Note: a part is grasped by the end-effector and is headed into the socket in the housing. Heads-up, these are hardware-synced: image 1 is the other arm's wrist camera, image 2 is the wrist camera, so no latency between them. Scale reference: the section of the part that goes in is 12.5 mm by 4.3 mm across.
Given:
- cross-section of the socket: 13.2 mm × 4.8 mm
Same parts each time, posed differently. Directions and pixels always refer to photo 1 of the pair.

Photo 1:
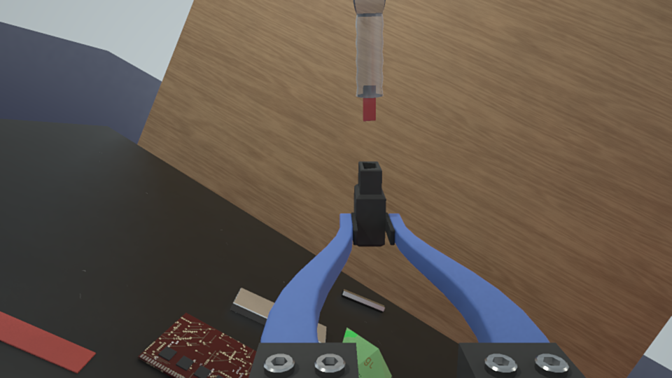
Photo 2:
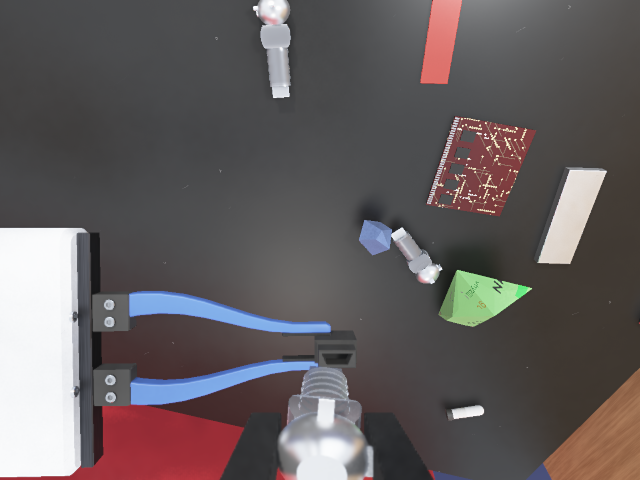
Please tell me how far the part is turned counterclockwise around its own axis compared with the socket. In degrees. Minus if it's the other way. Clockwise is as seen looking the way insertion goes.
-4
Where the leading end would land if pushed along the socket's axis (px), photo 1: [368, 168]

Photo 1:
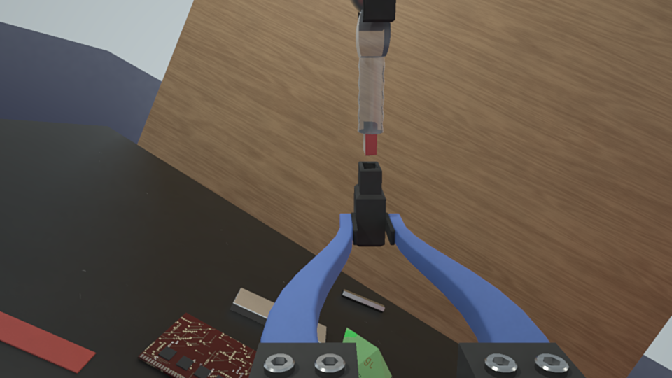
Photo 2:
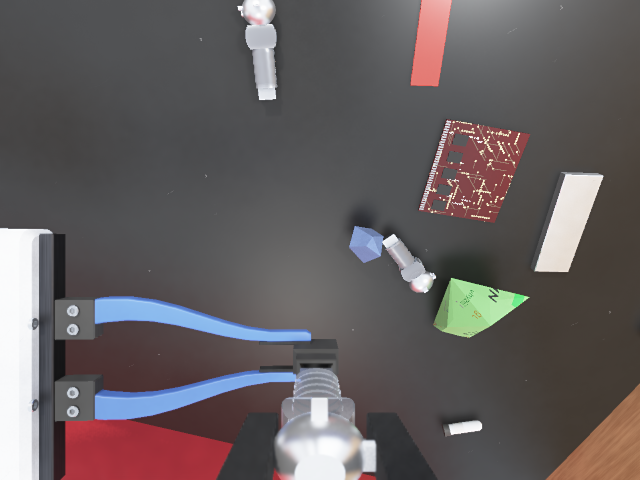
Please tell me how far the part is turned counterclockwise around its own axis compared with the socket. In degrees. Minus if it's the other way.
0
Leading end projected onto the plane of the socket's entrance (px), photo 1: [369, 165]

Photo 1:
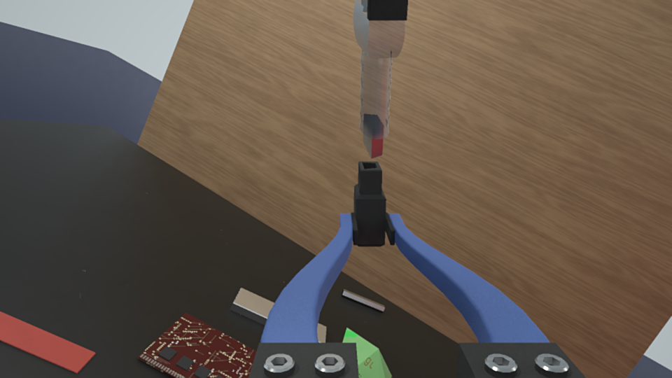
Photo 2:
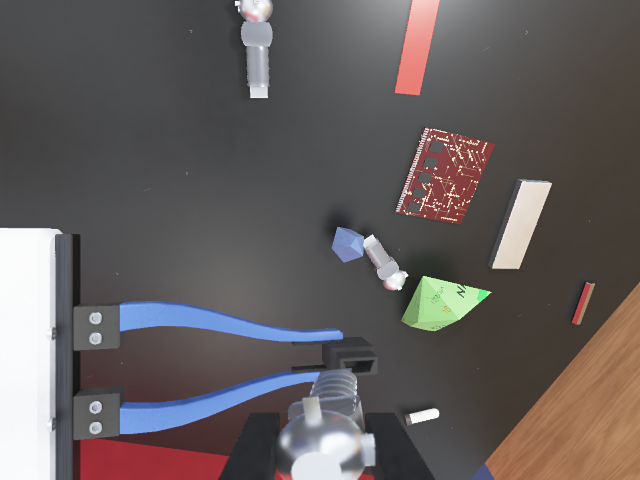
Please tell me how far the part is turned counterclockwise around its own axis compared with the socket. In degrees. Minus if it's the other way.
+10
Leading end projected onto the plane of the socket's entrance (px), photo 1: [372, 171]

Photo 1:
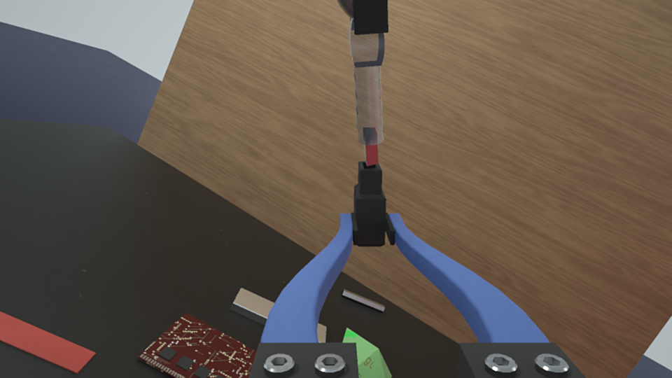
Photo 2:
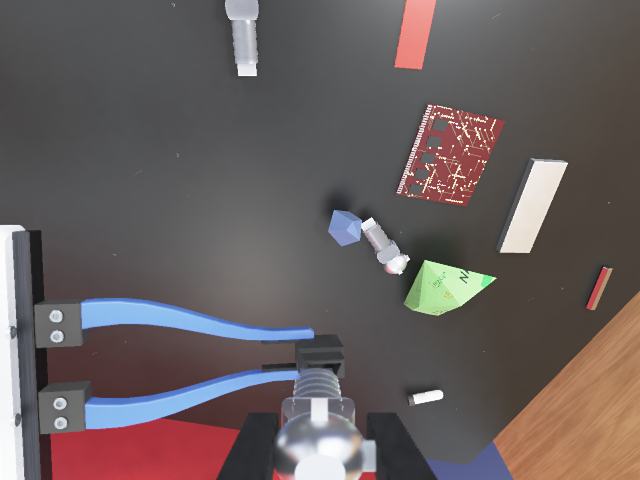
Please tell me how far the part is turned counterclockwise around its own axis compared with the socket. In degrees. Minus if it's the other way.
0
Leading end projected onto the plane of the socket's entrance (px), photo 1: [371, 167]
